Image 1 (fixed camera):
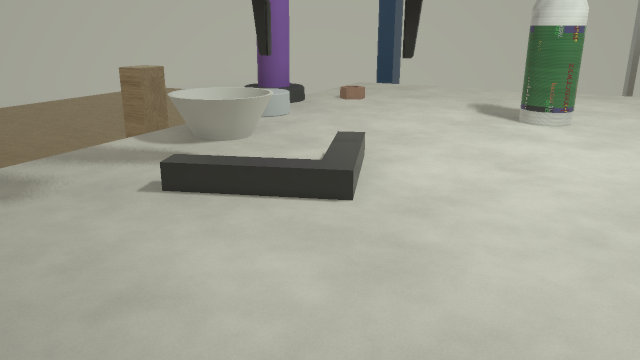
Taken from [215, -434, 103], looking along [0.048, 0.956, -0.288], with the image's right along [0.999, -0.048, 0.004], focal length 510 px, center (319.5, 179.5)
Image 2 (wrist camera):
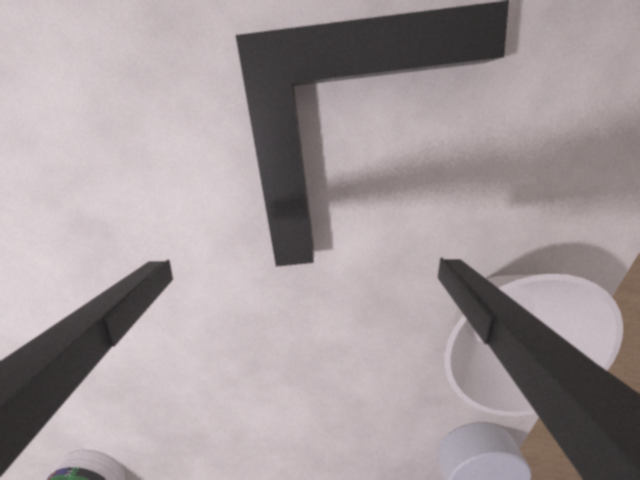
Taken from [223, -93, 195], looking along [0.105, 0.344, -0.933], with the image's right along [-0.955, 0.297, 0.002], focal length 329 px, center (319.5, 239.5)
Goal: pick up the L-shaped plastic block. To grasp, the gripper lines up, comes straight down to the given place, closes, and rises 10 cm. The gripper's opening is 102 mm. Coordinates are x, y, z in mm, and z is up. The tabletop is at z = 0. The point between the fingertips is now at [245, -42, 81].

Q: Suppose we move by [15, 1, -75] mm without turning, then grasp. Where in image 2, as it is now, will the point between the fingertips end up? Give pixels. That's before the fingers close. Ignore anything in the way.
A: [287, 222]

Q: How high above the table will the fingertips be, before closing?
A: 6 mm

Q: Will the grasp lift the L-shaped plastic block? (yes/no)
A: yes
